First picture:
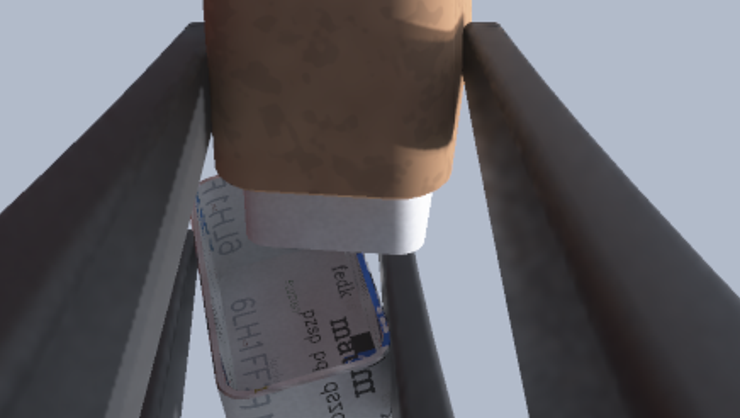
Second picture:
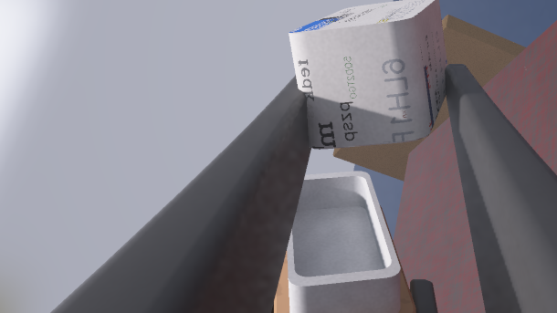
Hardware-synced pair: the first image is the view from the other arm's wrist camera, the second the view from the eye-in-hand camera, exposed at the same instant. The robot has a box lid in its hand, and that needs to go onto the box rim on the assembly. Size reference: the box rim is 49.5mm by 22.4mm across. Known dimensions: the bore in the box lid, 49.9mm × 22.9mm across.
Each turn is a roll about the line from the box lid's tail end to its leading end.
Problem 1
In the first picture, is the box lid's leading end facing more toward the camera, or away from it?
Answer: Toward
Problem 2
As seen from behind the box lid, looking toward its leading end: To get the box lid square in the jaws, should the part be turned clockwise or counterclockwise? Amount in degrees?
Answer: Counterclockwise, 10°
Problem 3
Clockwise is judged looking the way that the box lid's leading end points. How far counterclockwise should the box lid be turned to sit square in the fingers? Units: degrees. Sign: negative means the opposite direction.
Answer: +10
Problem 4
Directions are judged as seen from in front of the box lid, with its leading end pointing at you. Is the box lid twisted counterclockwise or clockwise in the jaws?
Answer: Counterclockwise
